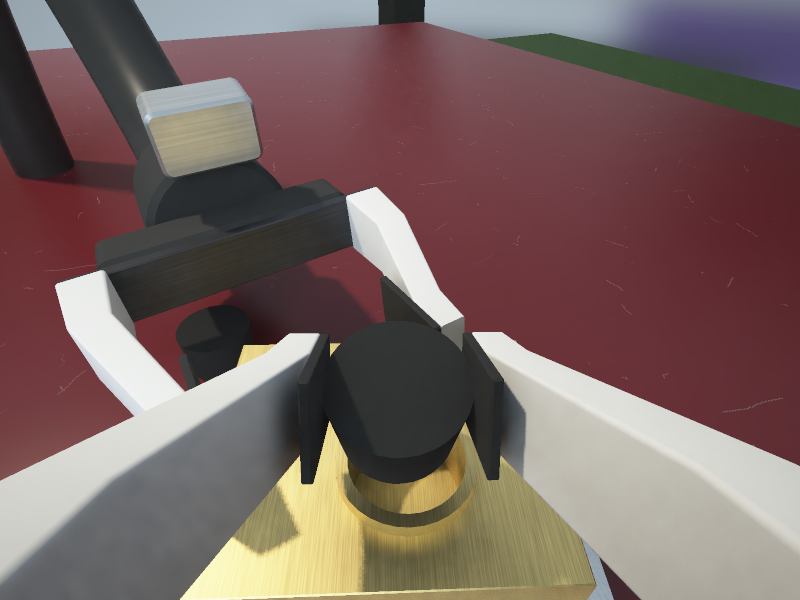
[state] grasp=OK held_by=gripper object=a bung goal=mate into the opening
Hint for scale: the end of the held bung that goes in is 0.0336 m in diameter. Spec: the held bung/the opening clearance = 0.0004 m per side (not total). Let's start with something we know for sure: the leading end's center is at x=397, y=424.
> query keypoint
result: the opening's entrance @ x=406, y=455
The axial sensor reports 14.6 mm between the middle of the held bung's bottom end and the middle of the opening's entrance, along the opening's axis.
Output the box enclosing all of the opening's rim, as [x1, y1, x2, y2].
[347, 408, 465, 513]
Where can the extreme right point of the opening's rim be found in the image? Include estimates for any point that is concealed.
x=465, y=456
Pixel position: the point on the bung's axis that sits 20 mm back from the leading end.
x=397, y=388
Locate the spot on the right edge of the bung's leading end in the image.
x=455, y=425
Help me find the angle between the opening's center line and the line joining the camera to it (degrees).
33°
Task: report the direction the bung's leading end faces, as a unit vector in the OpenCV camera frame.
[-0.01, 0.63, 0.78]
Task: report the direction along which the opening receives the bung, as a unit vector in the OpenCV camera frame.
[-0.01, 0.78, 0.62]
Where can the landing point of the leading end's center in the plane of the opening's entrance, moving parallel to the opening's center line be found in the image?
x=397, y=455
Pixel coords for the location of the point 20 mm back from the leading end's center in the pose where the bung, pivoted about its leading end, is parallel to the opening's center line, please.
x=397, y=373
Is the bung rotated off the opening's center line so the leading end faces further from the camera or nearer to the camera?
further
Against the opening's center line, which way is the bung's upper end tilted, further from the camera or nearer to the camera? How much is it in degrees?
nearer, 12°
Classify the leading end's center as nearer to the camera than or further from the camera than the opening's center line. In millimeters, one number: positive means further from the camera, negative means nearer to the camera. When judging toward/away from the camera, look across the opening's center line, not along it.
+0.2
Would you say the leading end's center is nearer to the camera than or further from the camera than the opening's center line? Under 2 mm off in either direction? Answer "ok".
ok
